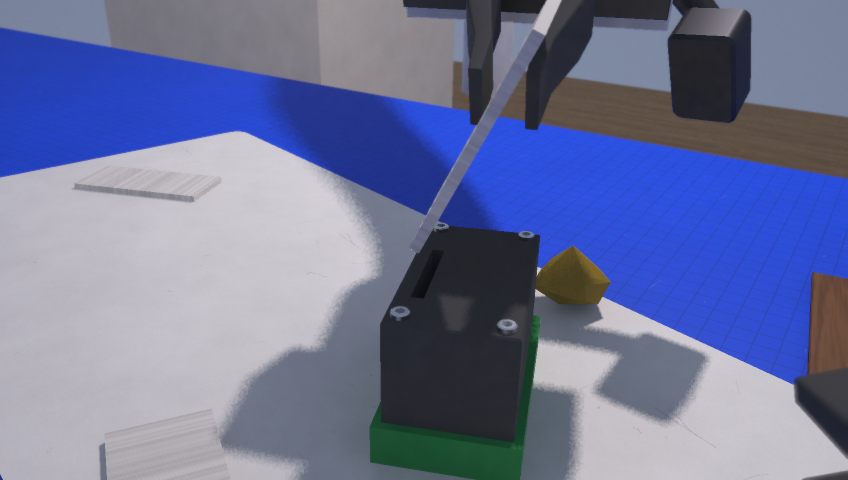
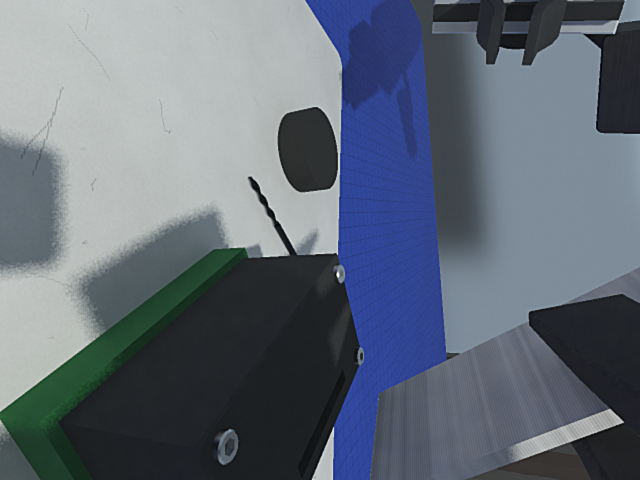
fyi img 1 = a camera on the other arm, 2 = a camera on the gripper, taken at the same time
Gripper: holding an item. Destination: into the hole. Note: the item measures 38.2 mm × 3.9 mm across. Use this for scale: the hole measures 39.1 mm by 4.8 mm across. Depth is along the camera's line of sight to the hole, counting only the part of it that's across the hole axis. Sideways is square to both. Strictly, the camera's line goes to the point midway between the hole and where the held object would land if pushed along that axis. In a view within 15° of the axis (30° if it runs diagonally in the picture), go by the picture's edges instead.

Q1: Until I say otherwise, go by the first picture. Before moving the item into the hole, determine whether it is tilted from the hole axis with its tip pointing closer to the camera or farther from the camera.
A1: Farther
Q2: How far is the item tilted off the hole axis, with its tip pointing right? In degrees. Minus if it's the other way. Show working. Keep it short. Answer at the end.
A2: Tip at (429, 221)
50 mm back along its center line: (490, 114)
If it were straight, that would be at (431, 85)
The difference has a component of 57.6 px right
At about 3.03 px/mm, that's 57.6 / 3.03 = 19.0 mm
Its tail end leans asin(19.0 / 50) = 22° that way, so its tip points left
Answer: -22
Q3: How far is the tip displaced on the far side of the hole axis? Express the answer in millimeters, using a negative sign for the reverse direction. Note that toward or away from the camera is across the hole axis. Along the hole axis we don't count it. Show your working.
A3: The first picture: tip at (429, 221), hole at (428, 272)
The second picture: tip at (377, 443), hole at (324, 417)
Let g be the gap along the axis, d the offset away from the first picture's camera, and s the offset to the right in the first picture
s ≈ -0.1 mm
In the first picture it looks 18.8 mm out along the axis: 0.89 g + 0.46 d = 18.8
In the second picture it looks 5.1 mm across the axis (down is positive): 0.86 d - 0.5 s = 5.1
Solving: g = 18.1 mm, d = 5.9 mm
Answer: 5.9
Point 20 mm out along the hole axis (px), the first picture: (429, 223)
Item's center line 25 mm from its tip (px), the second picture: (456, 409)
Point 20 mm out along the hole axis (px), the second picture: (387, 425)
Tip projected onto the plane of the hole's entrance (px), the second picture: (319, 434)
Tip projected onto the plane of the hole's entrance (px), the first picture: (428, 265)
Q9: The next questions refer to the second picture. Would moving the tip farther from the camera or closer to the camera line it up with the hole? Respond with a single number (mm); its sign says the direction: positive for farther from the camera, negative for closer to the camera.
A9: 2.7
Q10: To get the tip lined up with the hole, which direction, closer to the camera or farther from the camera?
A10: Farther
